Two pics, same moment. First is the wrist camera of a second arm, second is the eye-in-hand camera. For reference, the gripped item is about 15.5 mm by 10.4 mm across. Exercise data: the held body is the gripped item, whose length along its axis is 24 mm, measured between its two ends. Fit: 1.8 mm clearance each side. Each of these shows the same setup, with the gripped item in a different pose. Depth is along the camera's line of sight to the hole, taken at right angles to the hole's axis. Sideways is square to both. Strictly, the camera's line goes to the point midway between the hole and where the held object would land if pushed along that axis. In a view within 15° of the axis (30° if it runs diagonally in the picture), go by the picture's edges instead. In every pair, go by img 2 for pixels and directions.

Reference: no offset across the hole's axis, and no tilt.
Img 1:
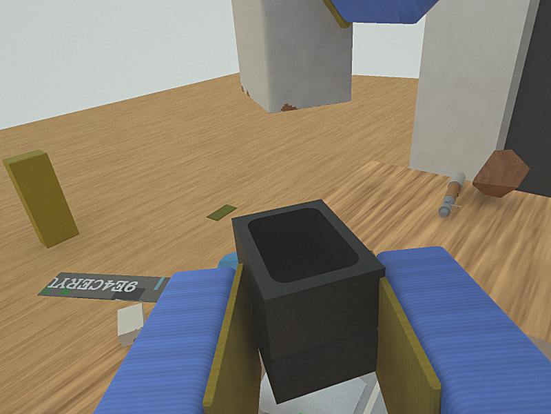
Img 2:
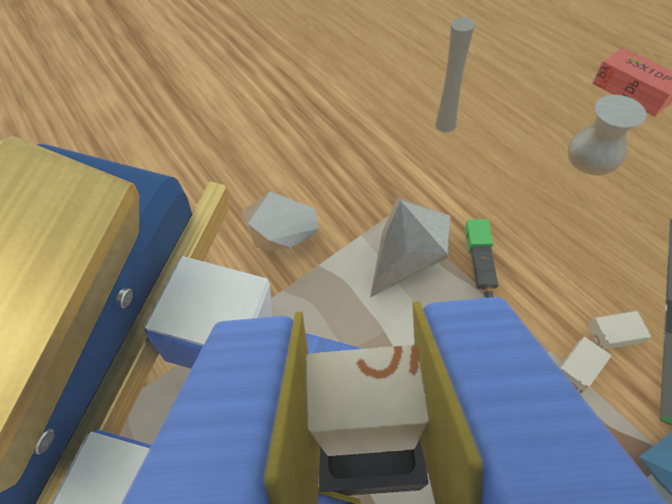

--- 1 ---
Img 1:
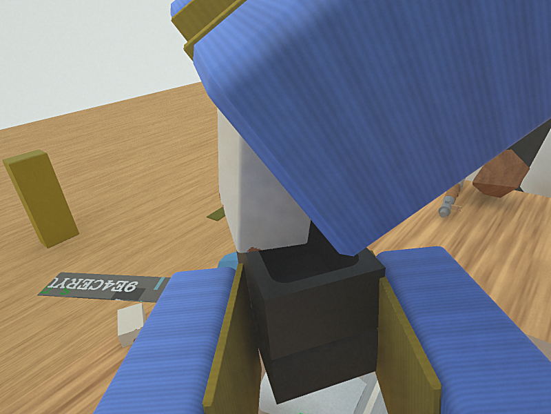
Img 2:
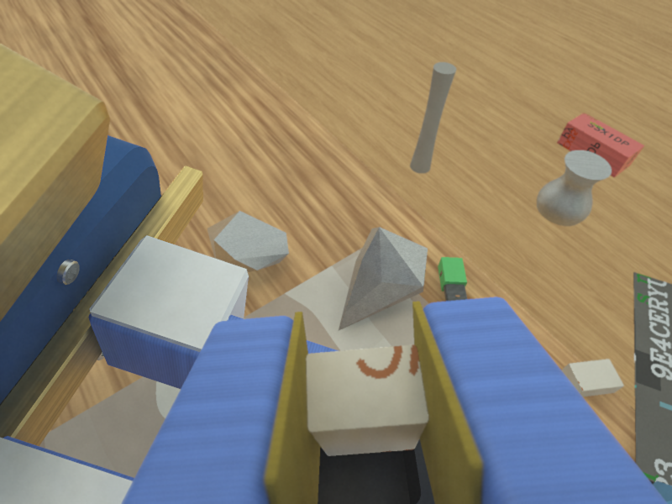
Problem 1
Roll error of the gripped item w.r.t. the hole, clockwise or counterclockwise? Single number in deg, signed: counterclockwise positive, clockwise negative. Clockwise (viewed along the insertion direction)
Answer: 0
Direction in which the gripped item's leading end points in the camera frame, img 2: [0.08, 0.52, 0.85]
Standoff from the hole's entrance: 5 mm
